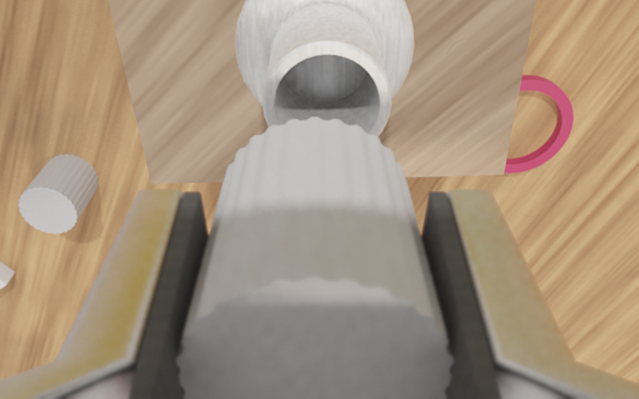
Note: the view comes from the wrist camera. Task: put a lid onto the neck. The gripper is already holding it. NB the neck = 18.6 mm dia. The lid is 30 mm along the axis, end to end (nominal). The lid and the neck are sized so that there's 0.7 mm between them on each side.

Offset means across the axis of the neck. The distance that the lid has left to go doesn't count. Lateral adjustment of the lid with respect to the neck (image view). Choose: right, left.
Right
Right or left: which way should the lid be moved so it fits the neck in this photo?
right
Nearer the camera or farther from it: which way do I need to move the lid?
Nearer the camera.
